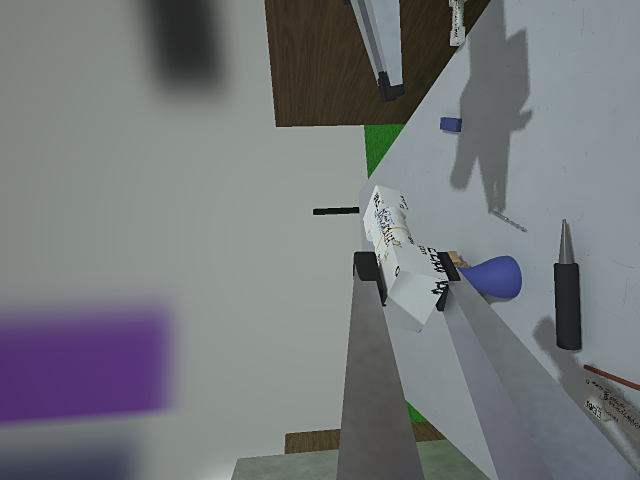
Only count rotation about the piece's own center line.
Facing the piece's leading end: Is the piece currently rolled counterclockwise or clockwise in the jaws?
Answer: counterclockwise
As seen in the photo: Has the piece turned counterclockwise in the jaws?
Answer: no
